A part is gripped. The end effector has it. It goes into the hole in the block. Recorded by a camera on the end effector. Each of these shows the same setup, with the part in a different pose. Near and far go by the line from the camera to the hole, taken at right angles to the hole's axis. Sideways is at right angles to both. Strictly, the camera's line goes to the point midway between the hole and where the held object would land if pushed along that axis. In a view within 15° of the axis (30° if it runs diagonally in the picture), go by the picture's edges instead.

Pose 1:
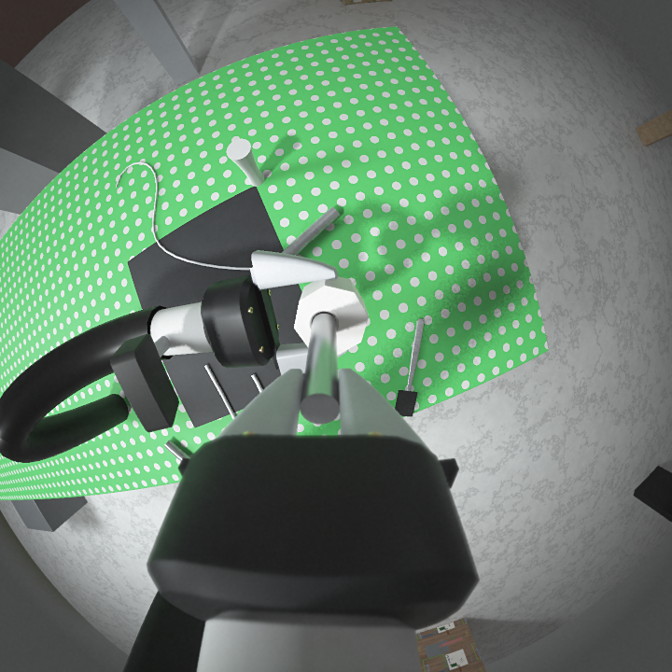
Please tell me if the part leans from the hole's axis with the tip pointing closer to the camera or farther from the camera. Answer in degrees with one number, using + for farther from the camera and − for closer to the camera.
0
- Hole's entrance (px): (324,324)

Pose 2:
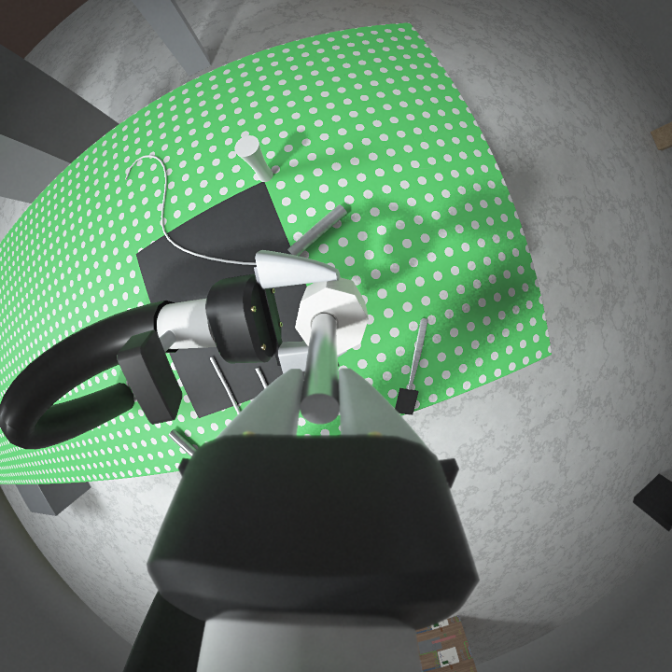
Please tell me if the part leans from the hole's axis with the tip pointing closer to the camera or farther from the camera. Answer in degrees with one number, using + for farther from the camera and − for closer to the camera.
2
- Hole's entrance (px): (324,324)

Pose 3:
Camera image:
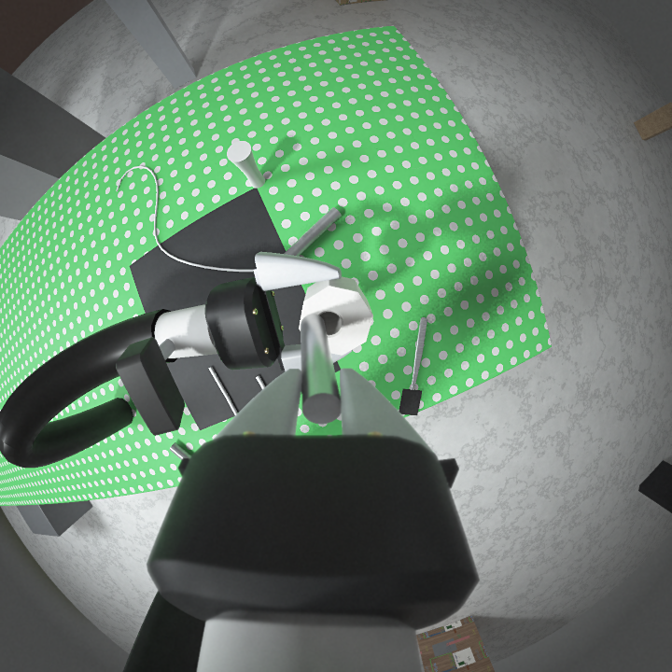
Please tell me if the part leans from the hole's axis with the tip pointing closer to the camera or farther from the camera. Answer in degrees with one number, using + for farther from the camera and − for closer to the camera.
1
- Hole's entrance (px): (328,324)

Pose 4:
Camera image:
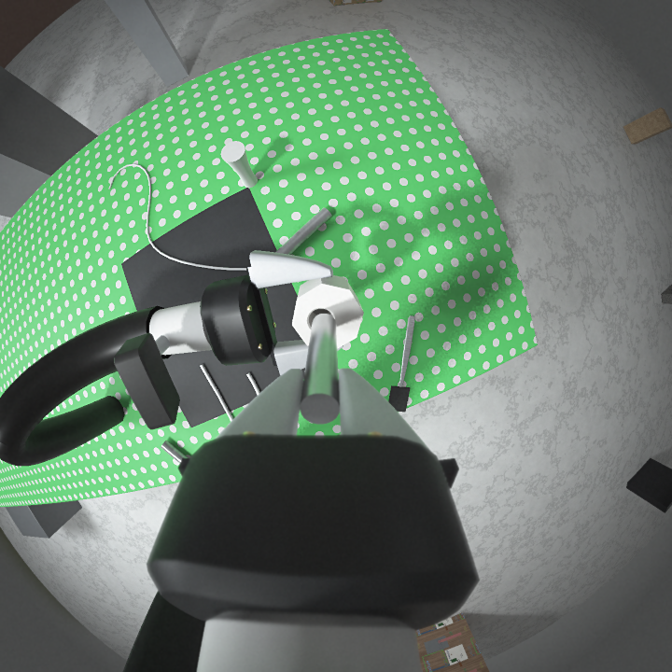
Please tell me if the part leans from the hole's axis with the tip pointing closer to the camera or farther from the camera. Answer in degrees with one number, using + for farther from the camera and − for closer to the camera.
0
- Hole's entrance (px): (321,320)

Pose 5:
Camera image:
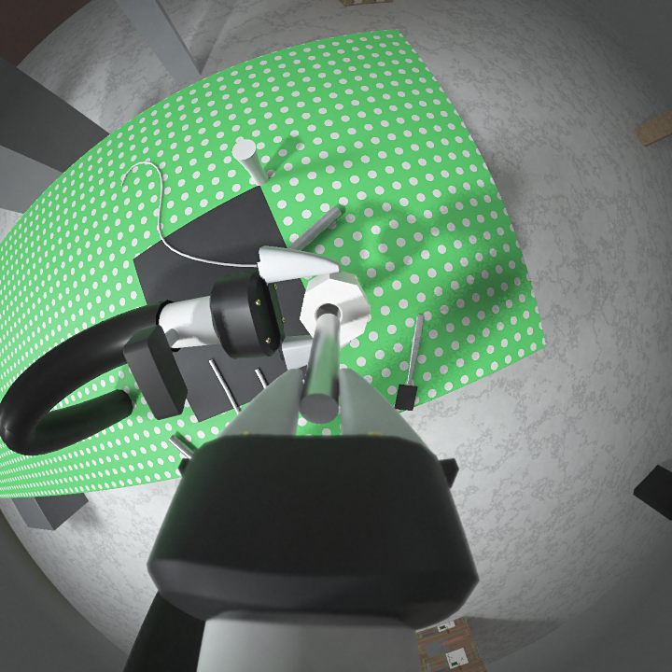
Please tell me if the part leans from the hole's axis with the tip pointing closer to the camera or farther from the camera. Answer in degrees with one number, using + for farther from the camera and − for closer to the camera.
0
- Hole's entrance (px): (328,315)

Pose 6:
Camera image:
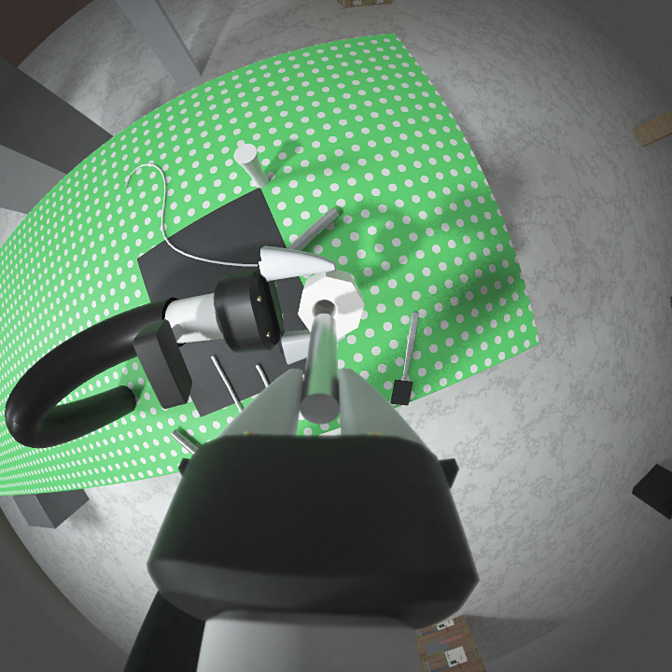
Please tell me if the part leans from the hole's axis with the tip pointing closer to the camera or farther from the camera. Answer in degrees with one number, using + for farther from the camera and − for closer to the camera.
0
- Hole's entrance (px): (324,311)

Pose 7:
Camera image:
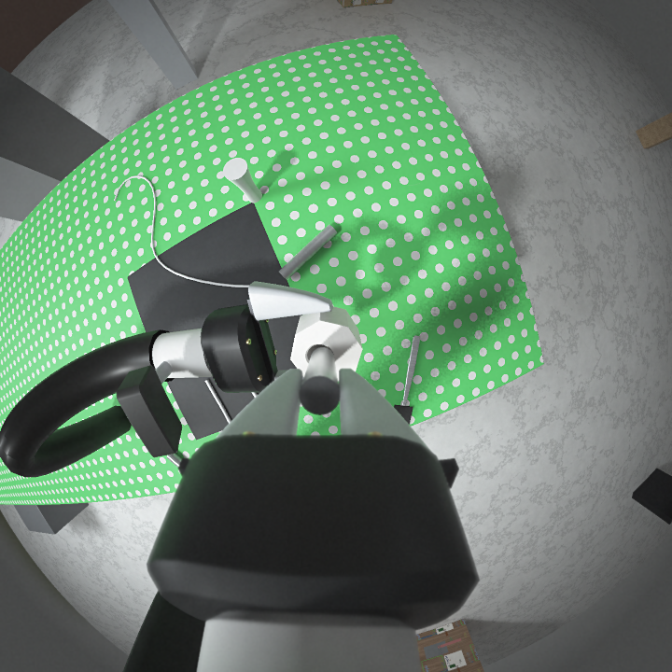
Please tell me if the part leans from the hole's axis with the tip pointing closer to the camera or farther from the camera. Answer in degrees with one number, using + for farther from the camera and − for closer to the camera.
20
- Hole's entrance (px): (319,356)

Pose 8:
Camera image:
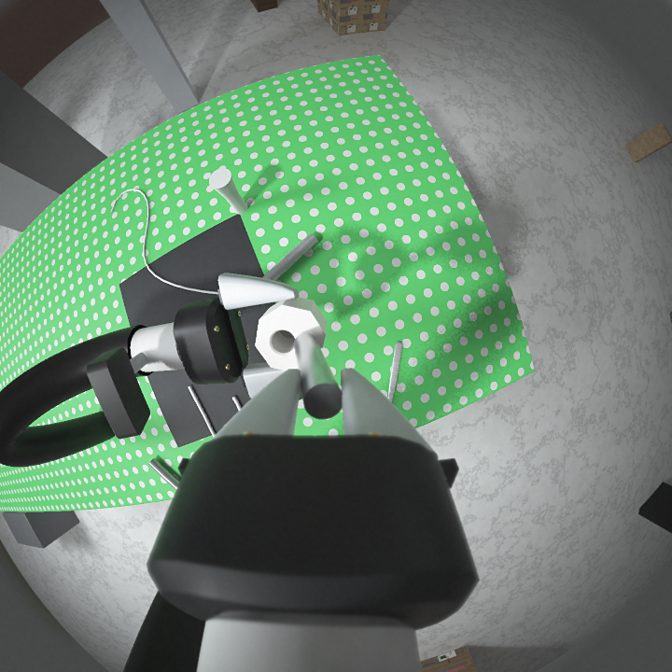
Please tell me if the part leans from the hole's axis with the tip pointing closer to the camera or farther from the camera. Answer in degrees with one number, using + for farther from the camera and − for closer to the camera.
8
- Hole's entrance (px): (283,342)
